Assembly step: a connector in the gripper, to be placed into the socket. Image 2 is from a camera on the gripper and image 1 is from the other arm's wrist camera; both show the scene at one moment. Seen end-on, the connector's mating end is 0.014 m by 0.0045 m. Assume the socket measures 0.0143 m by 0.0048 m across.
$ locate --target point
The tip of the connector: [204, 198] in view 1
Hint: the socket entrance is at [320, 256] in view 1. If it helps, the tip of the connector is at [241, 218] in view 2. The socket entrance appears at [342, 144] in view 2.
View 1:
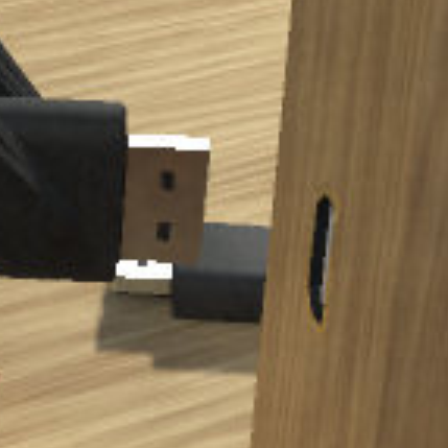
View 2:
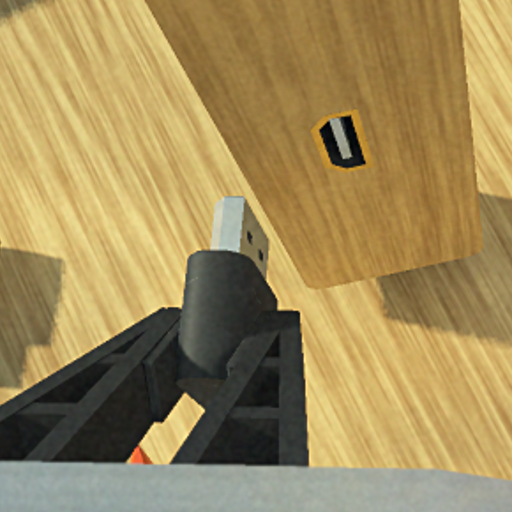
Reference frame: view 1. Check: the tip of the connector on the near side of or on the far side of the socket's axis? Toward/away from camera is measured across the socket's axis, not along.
far side
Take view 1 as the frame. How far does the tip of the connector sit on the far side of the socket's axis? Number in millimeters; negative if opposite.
14.1
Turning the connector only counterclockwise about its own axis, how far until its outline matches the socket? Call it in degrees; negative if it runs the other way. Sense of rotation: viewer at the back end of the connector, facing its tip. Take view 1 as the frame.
0.0
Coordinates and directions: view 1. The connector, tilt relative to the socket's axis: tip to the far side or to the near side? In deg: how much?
near side, 12.3 deg
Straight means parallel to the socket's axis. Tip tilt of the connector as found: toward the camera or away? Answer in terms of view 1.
As found, the tip is tilted 12.3° toward the camera.
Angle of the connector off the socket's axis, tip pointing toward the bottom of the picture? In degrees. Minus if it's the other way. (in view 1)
8.5
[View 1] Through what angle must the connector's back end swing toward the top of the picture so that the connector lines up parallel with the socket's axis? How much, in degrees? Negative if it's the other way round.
-8.5
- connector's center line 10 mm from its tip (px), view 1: [112, 193]
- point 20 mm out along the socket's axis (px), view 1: [132, 276]
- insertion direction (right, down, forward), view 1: [0.97, -0.12, 0.21]
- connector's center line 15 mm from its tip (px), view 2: [231, 319]
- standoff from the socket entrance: 7.5 mm
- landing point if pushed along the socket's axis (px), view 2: [232, 170]
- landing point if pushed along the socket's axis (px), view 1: [270, 191]
